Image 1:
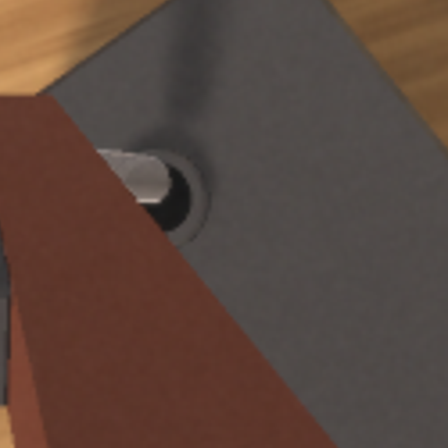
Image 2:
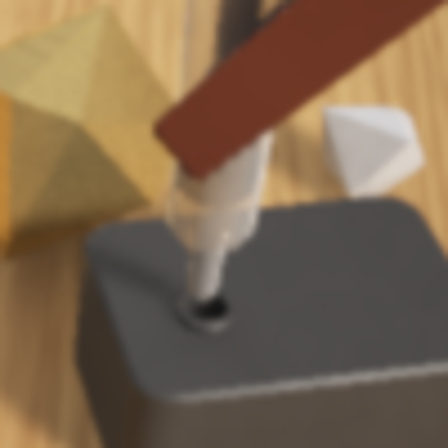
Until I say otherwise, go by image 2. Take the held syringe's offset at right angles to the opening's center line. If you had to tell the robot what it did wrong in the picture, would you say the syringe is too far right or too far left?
I'd say it's too far left.

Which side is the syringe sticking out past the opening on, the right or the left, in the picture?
left

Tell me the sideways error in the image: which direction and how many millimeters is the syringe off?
Left, 1 mm

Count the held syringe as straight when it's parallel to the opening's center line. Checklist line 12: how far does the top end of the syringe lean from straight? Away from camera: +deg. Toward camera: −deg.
-20°
